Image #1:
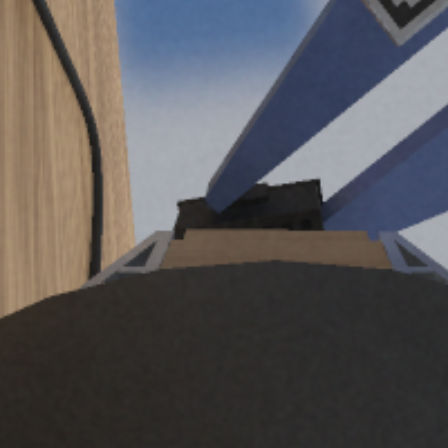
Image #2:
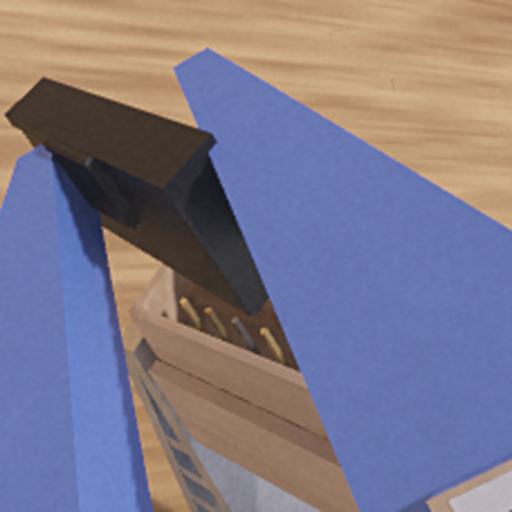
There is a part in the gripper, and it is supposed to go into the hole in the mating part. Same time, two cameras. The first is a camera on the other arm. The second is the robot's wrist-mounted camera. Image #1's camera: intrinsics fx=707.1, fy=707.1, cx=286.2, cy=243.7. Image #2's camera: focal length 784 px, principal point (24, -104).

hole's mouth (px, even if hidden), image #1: (276, 253)
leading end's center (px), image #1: (248, 233)
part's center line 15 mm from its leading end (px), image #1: (250, 208)
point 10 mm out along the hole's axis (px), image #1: (276, 235)
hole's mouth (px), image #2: (257, 321)
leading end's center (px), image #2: (173, 238)
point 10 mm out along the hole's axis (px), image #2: (216, 255)
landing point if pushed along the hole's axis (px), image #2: (217, 306)
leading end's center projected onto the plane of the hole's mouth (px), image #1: (246, 252)

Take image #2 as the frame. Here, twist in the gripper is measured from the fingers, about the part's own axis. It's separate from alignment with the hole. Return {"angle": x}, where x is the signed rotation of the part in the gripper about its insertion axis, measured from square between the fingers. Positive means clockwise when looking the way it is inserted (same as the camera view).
{"angle": -31}

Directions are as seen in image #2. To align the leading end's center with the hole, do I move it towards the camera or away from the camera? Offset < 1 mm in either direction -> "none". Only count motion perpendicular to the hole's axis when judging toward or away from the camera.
towards

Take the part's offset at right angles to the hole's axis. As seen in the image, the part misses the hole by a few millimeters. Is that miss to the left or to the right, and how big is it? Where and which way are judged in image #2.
To the left, 3.1 mm

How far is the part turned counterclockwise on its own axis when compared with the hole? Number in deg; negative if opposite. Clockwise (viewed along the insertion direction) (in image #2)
-10

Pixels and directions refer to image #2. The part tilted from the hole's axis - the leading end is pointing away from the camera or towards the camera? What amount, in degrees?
away, 1°

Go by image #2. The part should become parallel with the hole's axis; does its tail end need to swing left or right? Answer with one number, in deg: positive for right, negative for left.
3
